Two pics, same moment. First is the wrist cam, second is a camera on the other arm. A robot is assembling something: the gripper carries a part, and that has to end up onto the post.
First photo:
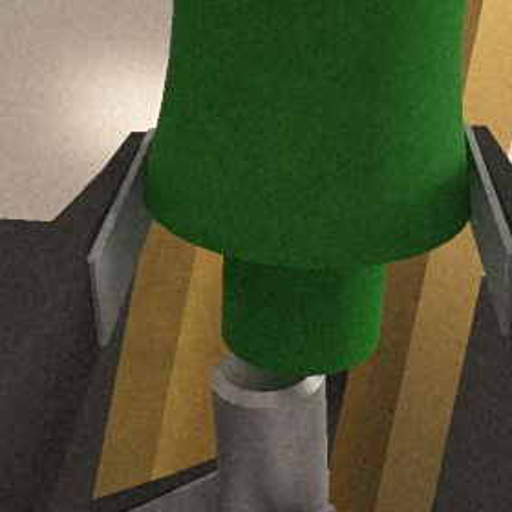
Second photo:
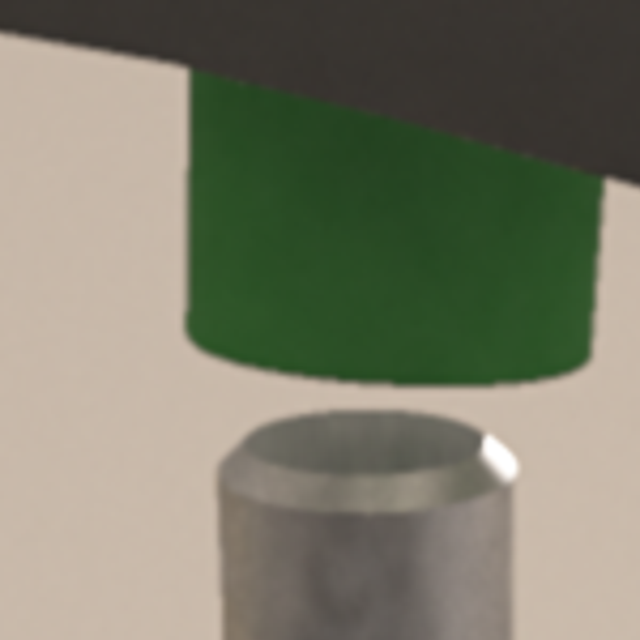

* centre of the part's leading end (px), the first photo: (300, 331)
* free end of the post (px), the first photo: (267, 364)
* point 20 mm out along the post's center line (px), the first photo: (261, 241)
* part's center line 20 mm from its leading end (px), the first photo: (307, 208)
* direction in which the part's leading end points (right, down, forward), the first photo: [-0.07, 0.93, 0.37]
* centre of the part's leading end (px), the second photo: (389, 347)
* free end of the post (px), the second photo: (365, 440)
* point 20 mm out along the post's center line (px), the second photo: (358, 66)
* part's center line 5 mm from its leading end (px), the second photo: (393, 258)
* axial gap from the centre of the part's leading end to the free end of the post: 3.9 mm
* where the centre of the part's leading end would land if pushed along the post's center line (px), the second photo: (390, 415)
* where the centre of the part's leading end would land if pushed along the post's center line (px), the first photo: (301, 354)
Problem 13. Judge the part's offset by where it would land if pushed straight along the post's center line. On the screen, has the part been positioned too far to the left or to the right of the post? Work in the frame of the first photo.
It has been positioned too far to the right.
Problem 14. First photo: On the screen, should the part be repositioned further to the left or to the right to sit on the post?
It should be repositioned further to the left.
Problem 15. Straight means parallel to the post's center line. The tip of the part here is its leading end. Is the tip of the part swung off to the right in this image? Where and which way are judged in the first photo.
No.
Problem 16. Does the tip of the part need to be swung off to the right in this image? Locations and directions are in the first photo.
Yes.
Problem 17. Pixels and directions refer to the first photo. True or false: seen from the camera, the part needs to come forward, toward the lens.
True
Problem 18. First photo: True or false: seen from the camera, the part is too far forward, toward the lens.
False
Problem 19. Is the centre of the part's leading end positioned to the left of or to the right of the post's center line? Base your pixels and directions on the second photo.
right
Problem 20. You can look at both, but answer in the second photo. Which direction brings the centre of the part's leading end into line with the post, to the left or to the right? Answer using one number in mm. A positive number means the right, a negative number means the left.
-1.4
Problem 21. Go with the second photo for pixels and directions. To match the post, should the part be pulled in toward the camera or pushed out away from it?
Pulled in
